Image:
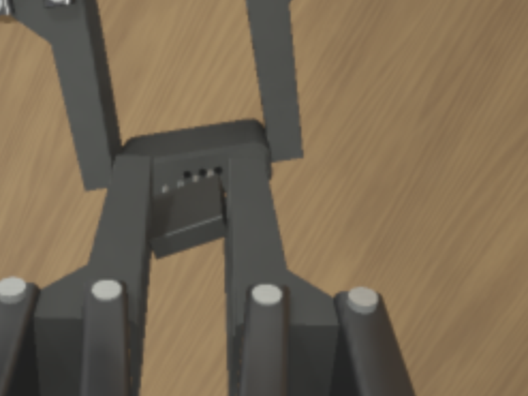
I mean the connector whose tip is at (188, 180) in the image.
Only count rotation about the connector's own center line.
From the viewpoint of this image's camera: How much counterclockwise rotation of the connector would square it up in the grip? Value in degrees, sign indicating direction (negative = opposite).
-22
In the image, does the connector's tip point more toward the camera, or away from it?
Away
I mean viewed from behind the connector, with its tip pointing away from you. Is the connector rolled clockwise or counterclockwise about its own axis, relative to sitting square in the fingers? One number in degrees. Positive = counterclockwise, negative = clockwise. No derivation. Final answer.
22
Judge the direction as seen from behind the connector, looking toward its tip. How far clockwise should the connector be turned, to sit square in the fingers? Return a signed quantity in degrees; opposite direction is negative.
22
